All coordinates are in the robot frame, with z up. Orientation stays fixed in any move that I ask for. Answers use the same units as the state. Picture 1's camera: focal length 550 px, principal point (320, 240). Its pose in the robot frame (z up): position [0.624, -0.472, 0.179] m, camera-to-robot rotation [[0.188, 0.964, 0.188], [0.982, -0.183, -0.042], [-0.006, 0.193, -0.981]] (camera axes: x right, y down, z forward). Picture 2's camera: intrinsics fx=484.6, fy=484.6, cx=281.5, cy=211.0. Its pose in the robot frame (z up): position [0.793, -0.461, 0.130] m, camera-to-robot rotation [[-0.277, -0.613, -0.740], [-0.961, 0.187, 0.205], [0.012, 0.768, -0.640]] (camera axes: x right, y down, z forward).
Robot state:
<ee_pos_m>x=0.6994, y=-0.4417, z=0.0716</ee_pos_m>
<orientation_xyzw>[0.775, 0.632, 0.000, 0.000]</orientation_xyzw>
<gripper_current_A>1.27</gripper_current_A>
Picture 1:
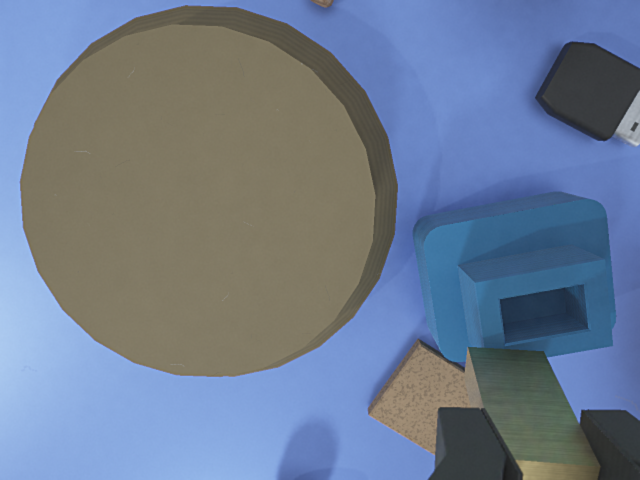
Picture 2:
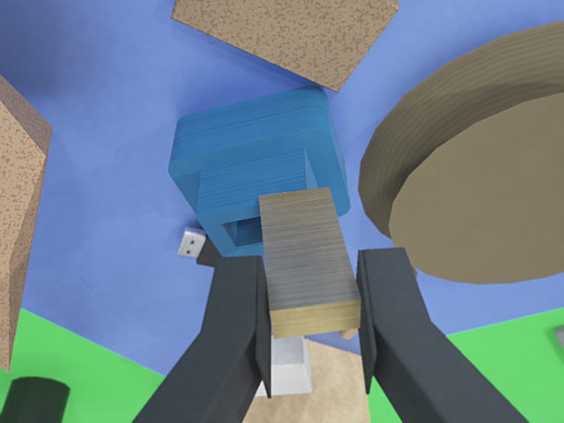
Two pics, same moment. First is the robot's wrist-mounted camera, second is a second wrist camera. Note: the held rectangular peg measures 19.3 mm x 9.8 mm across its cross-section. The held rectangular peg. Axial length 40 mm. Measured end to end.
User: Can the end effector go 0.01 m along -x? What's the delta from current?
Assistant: x=-0.0100, y=0.0000, z=0.0000
